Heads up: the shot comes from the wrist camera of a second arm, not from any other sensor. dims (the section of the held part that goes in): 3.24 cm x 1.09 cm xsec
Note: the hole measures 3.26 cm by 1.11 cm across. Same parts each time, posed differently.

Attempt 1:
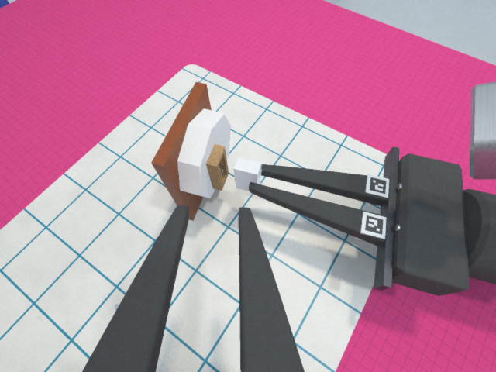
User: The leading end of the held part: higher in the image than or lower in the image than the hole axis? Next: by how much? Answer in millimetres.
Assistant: 0 mm

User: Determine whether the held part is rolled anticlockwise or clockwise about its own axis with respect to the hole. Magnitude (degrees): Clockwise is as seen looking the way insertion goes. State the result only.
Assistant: 0 degrees

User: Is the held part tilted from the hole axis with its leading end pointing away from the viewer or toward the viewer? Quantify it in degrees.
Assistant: 0 degrees

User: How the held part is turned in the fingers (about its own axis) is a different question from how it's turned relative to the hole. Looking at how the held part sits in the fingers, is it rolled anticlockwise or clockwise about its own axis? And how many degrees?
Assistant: 0 degrees
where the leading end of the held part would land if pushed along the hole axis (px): (223, 170)

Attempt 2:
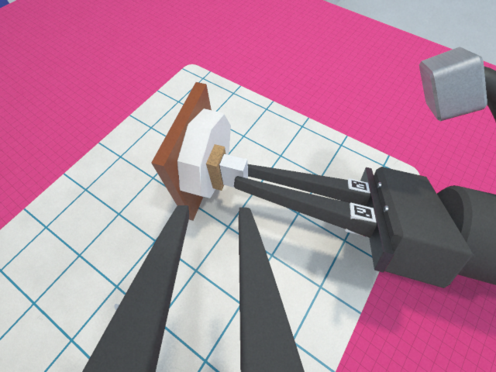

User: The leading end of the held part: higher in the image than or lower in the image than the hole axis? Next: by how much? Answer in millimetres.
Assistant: 0 mm

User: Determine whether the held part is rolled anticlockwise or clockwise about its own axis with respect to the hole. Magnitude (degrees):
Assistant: 0 degrees

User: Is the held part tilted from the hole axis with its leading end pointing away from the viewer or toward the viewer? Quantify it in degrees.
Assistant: 0 degrees

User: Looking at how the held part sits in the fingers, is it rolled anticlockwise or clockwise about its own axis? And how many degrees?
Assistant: anticlockwise, 31 degrees
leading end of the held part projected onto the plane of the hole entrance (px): (223, 170)

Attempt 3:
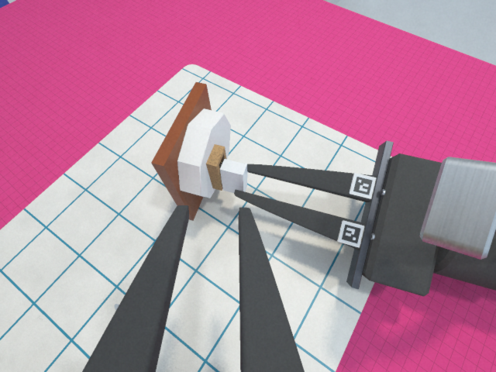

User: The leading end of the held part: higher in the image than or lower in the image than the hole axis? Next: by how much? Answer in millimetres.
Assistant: lower, 4 mm

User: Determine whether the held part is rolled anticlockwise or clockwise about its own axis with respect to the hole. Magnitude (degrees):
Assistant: clockwise, 4 degrees

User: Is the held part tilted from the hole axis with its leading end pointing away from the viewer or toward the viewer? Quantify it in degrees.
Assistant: 0 degrees

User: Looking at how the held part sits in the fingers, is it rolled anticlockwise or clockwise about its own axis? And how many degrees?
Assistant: clockwise, 27 degrees
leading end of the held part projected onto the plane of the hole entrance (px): (223, 175)

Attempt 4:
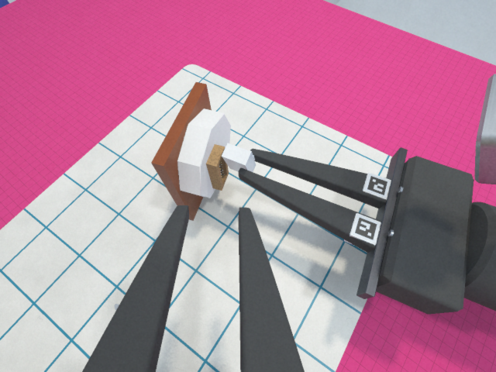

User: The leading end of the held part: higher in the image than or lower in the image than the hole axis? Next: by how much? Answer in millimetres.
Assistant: higher, 12 mm

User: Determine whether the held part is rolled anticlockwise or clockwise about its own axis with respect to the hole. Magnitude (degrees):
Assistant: anticlockwise, 16 degrees

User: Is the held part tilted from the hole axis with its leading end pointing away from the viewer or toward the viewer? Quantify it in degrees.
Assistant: away, 3 degrees

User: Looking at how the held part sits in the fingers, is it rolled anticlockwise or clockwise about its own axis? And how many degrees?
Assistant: anticlockwise, 16 degrees
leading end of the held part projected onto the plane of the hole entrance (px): (223, 155)

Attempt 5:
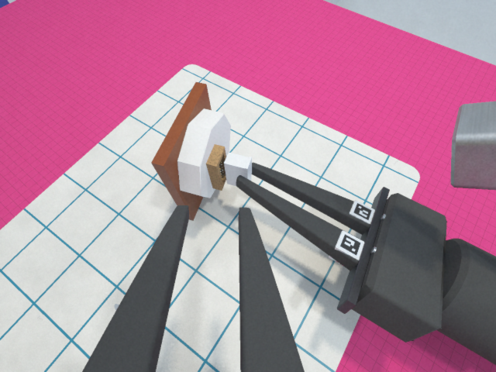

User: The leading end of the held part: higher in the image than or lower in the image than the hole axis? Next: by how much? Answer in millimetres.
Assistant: higher, 2 mm

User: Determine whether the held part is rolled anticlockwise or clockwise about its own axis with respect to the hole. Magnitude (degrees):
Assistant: clockwise, 2 degrees

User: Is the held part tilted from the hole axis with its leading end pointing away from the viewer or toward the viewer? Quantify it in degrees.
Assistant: 0 degrees

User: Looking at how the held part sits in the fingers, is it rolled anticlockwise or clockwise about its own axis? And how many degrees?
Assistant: anticlockwise, 17 degrees
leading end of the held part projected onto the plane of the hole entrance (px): (224, 167)

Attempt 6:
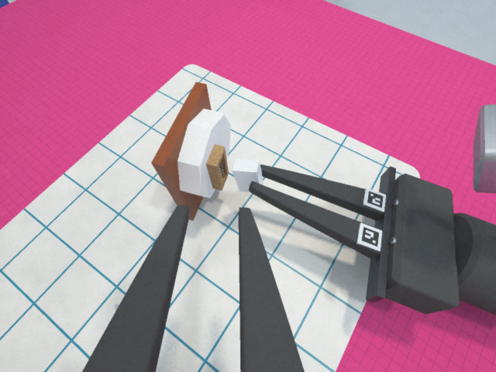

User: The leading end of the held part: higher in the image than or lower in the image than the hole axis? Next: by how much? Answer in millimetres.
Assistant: lower, 2 mm

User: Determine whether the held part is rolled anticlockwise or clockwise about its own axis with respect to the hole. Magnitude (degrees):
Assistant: clockwise, 1 degree

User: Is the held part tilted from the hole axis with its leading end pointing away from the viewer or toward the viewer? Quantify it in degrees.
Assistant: away, 4 degrees

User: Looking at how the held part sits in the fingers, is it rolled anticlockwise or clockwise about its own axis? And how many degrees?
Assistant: anticlockwise, 7 degrees
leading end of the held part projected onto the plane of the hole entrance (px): (222, 172)

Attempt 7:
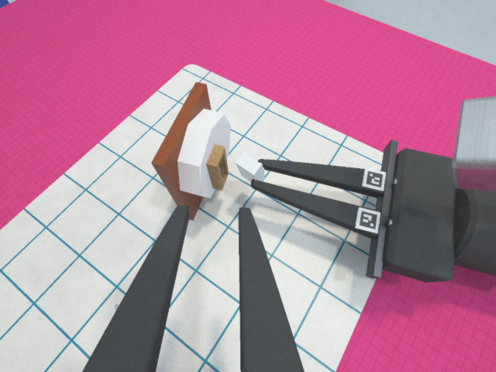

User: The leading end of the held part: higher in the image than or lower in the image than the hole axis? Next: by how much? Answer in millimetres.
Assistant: higher, 8 mm

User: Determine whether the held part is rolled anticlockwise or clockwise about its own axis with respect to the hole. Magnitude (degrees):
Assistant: anticlockwise, 12 degrees

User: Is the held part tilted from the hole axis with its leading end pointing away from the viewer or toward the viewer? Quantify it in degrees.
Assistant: away, 10 degrees

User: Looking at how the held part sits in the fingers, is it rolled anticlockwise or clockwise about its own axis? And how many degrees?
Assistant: anticlockwise, 5 degrees
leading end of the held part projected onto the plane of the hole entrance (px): (229, 161)

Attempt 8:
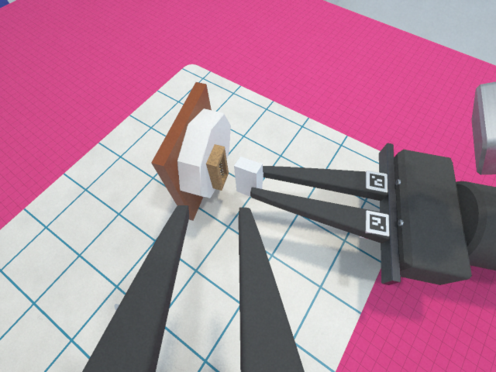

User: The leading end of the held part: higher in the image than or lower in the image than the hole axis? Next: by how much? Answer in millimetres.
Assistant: lower, 1 mm

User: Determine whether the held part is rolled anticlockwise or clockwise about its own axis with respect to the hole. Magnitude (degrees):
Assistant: clockwise, 10 degrees

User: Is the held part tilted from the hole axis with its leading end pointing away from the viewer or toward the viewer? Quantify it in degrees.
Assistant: away, 9 degrees

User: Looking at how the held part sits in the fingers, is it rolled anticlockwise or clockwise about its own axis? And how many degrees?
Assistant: clockwise, 11 degrees
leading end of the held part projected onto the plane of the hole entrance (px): (222, 170)
